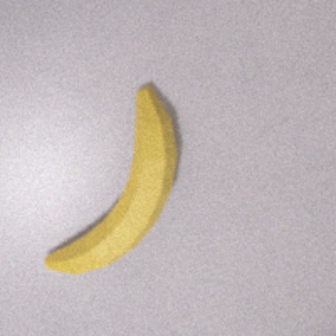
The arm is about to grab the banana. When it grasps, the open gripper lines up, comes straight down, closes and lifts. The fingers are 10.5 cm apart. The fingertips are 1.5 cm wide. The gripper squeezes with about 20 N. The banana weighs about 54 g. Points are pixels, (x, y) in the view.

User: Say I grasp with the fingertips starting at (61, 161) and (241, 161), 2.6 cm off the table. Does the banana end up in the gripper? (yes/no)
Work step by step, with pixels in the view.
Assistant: Way in: clear.
Between the pads: nothing. They close 0.3 cm short of it.
Answer: no
